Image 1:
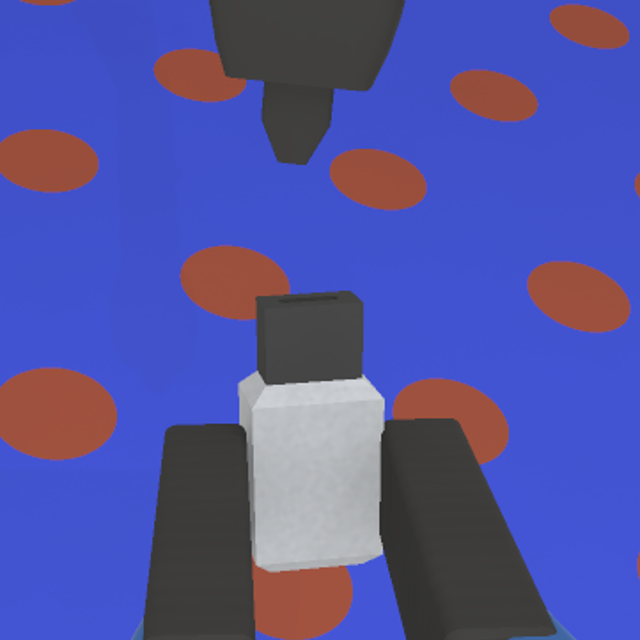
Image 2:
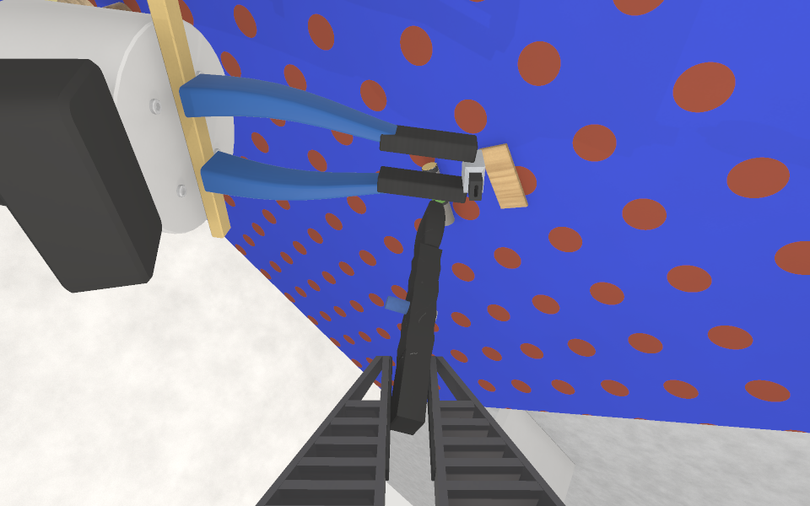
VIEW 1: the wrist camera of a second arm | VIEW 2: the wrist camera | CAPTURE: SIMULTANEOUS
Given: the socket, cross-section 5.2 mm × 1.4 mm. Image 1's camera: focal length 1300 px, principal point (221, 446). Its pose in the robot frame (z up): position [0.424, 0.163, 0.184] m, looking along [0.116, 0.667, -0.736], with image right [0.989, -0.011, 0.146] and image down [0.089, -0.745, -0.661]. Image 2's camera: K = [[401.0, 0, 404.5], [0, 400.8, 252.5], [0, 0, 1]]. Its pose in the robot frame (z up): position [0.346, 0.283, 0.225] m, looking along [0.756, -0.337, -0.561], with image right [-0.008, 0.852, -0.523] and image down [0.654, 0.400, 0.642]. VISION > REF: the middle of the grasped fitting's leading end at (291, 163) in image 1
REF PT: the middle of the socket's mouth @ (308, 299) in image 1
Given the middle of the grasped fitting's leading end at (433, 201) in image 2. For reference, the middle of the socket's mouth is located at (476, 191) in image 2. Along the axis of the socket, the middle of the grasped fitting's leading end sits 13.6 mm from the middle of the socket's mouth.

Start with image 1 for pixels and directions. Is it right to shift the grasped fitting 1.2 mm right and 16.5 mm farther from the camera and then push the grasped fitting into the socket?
No. Tilt the grasped fitting's rear end 6° left and 4° farther from the camera, pivoting on its tip. Twist it 20° counterclockwise, as seen from its rear end. Then make that move, and push it straight in.

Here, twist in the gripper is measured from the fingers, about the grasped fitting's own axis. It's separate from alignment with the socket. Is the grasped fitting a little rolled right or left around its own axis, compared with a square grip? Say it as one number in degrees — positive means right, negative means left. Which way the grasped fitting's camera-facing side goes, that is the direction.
-16

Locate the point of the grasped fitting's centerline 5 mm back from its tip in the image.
(298, 89)

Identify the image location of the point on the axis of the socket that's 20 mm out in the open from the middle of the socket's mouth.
(305, 53)

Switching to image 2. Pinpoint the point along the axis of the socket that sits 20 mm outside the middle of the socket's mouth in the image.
(481, 222)

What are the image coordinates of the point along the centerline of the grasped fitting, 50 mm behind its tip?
(418, 323)

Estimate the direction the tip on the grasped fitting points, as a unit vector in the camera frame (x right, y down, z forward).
[0.13, -0.71, 0.69]

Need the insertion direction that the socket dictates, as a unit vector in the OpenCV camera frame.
[0.05, -0.64, 0.76]

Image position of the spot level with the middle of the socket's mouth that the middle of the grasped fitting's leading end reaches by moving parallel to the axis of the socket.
(433, 181)

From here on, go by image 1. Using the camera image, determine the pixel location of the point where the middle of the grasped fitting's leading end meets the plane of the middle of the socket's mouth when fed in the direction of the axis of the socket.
(294, 352)
